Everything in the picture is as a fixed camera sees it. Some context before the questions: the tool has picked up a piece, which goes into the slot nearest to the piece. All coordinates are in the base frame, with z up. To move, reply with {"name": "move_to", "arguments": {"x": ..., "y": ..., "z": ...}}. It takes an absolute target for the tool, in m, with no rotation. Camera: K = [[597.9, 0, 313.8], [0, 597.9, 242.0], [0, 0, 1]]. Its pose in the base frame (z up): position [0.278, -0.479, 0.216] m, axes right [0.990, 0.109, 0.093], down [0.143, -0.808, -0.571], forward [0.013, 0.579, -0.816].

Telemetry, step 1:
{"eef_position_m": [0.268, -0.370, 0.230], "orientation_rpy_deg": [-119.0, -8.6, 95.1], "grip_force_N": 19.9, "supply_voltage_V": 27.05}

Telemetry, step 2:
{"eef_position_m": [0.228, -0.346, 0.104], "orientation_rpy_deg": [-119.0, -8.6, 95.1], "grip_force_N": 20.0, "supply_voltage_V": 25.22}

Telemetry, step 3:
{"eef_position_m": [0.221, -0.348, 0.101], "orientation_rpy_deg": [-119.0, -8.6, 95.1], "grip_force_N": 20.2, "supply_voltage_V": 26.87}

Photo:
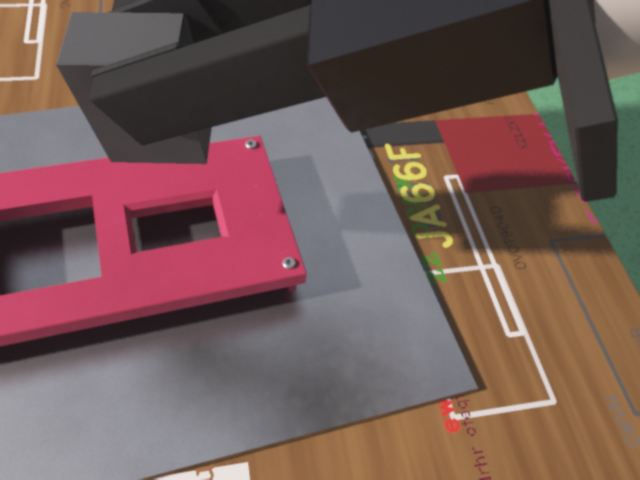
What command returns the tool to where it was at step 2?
{"name": "move_to", "arguments": {"x": 0.228, "y": -0.346, "z": 0.104}}

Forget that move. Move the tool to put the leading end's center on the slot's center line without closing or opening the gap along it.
{"name": "move_to", "arguments": {"x": 0.221, "y": -0.349, "z": 0.101}}
